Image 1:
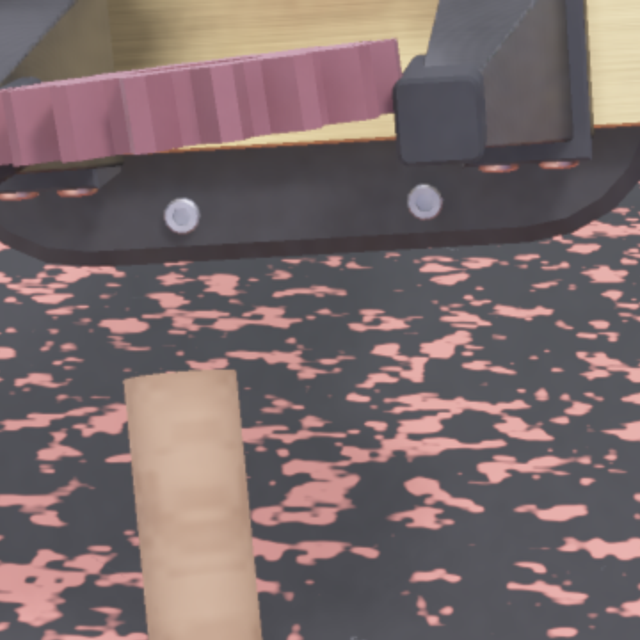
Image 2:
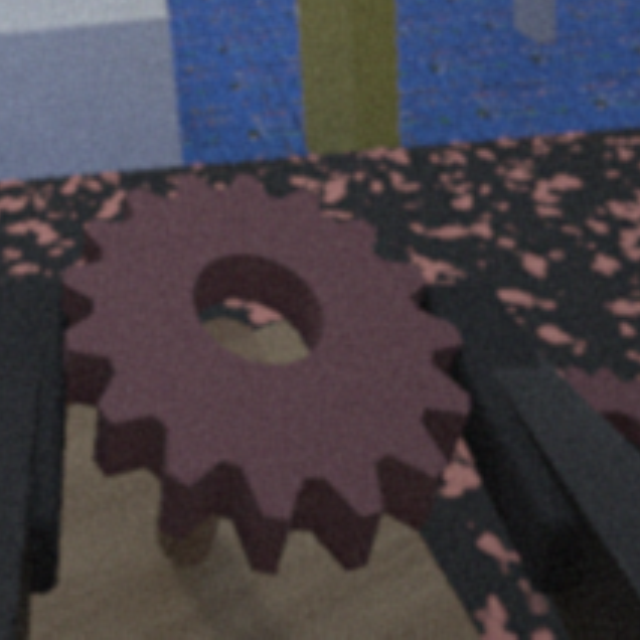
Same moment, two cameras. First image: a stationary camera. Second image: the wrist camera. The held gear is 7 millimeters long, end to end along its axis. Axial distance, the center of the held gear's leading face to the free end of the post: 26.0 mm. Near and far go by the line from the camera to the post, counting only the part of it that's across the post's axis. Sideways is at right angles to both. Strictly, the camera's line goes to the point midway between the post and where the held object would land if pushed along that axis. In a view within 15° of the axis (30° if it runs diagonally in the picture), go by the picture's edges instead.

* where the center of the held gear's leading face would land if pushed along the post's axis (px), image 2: (219, 457)
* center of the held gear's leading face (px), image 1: (205, 135)

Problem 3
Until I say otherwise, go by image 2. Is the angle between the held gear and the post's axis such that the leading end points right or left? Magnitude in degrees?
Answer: right, 3°

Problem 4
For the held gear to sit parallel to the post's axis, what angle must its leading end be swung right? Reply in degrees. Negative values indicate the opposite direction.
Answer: -3
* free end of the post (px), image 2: (227, 356)
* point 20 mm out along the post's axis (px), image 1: (160, 178)

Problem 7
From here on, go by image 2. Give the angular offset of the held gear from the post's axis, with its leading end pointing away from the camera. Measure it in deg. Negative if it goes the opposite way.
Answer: -12

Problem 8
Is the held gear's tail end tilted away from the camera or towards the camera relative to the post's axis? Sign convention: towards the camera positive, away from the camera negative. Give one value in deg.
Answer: -12
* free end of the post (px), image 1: (180, 375)
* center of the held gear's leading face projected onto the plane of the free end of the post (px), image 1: (229, 379)
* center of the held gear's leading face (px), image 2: (248, 353)

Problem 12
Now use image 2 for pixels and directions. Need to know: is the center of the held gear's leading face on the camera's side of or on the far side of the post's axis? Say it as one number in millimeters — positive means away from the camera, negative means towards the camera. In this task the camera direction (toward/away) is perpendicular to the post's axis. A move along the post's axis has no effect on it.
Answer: -13

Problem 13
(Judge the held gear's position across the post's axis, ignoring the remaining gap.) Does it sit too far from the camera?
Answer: No.
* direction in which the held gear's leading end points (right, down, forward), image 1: [0.13, 0.97, 0.20]
